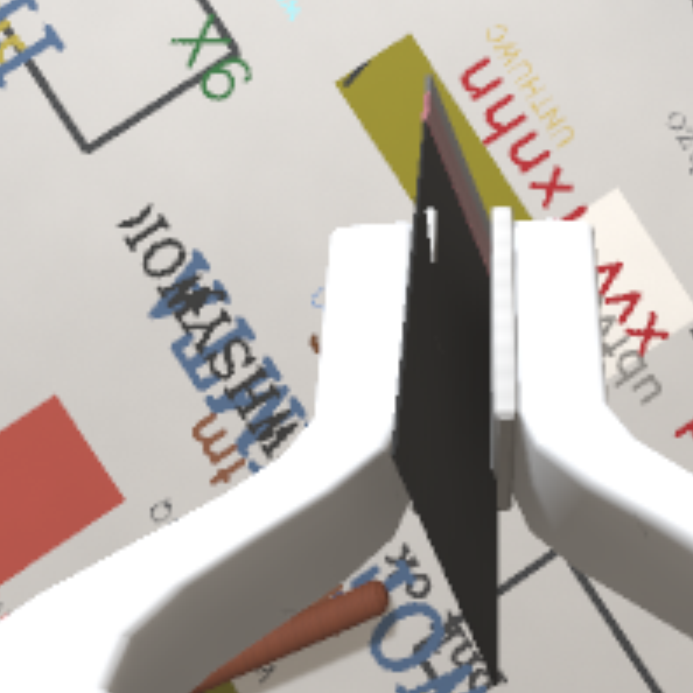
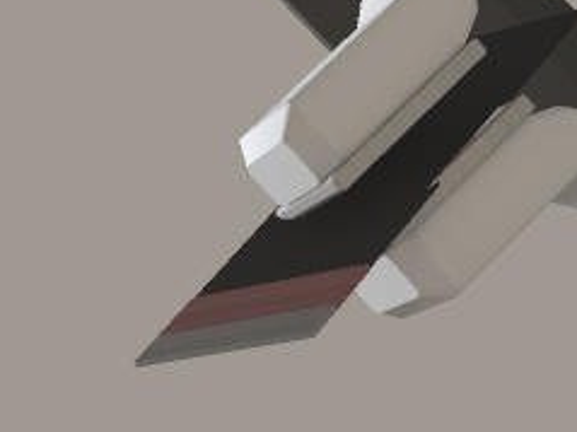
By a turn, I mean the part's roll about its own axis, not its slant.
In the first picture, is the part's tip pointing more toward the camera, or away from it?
away

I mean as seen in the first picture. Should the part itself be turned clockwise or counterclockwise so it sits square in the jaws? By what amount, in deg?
clockwise, 19.9°

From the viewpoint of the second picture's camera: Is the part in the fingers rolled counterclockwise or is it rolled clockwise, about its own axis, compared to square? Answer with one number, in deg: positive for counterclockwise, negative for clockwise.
-19.9
